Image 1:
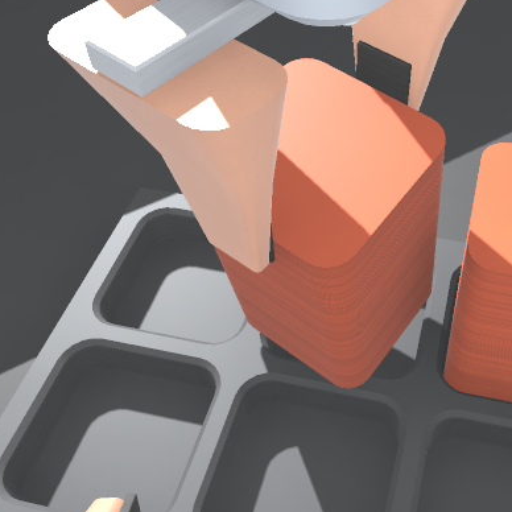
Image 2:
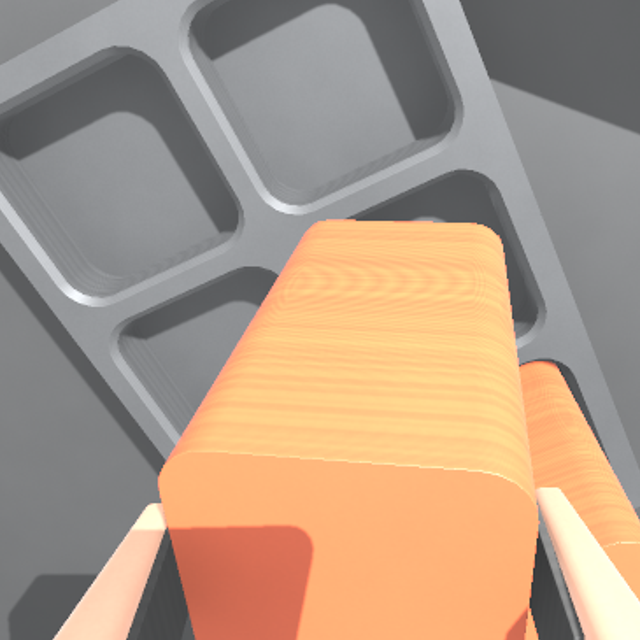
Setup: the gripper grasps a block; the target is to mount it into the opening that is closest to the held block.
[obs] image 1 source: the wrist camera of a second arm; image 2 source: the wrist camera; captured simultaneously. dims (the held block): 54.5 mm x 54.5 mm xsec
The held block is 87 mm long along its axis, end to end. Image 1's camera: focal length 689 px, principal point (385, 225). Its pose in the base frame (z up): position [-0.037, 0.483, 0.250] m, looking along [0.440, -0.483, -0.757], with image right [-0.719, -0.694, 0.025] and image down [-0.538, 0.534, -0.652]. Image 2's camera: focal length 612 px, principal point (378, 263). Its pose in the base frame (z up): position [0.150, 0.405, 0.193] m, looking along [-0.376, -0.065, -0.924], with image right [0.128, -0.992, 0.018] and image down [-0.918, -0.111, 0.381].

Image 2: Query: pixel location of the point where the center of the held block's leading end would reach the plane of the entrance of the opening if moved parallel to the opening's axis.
(399, 293)
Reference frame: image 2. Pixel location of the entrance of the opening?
(426, 290)
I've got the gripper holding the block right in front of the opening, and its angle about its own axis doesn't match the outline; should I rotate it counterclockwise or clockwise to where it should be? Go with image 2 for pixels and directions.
Rotate it 24° counterclockwise.
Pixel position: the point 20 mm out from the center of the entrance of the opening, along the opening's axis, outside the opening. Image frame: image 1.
(351, 269)
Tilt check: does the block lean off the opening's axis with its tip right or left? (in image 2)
right
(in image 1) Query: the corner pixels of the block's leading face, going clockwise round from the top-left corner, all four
(326, 212), (440, 281), (354, 398), (235, 314)
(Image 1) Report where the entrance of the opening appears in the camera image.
(351, 300)
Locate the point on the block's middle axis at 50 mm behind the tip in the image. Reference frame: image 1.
(327, 226)
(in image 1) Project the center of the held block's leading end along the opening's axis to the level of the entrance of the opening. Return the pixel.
(339, 315)
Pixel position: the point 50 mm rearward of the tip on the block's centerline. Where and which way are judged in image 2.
(378, 431)
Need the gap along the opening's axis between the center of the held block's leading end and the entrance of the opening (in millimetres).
12 mm
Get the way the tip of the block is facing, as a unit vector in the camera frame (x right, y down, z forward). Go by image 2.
[0.13, -0.43, 0.89]
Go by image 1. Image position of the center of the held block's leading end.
(339, 298)
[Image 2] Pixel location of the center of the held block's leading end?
(401, 311)
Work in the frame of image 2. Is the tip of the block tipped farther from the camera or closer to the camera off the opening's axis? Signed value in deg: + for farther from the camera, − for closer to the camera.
-2
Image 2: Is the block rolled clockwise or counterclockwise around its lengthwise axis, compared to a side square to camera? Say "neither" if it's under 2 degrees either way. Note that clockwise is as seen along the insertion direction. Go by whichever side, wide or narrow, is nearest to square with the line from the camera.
counterclockwise
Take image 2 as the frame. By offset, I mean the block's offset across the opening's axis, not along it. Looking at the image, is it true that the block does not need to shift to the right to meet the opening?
No
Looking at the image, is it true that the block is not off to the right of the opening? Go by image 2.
Yes
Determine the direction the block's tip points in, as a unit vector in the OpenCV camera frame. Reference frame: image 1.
[0.02, 0.53, 0.85]
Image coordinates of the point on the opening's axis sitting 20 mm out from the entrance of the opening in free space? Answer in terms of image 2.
(433, 321)
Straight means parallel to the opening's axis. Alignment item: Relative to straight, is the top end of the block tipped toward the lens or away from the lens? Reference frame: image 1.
The top end is tipped 9° toward the lens.
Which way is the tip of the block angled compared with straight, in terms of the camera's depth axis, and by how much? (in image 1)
Away from the camera, 9°
